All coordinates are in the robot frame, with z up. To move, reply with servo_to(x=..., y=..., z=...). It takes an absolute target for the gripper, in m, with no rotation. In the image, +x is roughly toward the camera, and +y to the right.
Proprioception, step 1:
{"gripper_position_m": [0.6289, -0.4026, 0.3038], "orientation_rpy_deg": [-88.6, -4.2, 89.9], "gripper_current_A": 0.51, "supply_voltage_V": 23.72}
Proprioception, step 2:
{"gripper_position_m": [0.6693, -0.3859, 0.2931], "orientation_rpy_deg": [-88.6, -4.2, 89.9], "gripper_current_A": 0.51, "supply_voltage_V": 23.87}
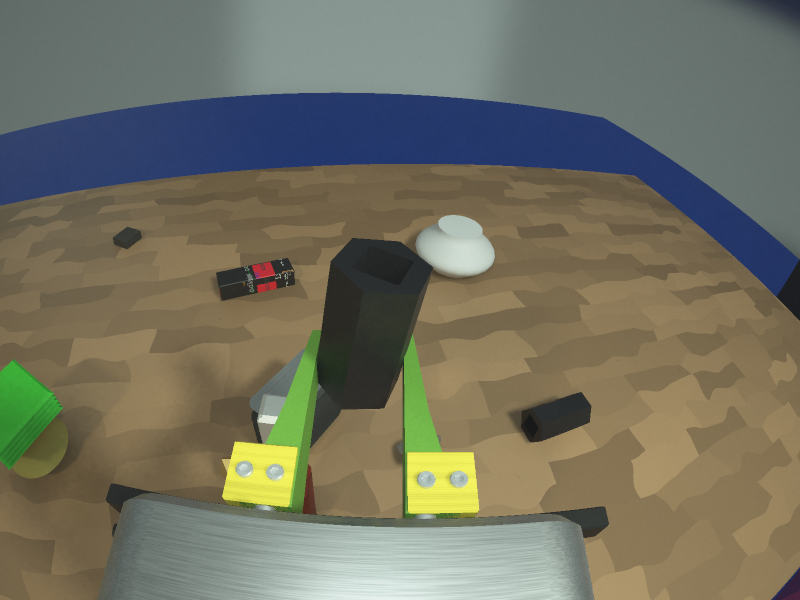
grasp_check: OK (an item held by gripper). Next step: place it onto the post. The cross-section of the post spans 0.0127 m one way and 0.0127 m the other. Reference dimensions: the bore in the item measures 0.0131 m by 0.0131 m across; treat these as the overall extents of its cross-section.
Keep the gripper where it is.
servo_to(x=0.6693, y=-0.3859, z=0.2931)
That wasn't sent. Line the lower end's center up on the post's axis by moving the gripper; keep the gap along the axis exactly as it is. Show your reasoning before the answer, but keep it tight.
Now at [0.6693, -0.3859, 0.2931]
Move by [0.0031, -0.0279, 0.0000]
x: 0.6693 + 0.0031 = 0.6724
y: -0.3859 - 0.0279 = -0.4138
z: 0.2931 + 0.0000 = 0.2931
=> servo_to(x=0.6724, y=-0.4138, z=0.2931)
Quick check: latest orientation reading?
[-88.6, -4.2, 89.9]
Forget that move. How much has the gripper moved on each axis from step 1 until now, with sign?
[0.0404, 0.0167, -0.0107]
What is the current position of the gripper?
[0.6693, -0.3859, 0.2931]
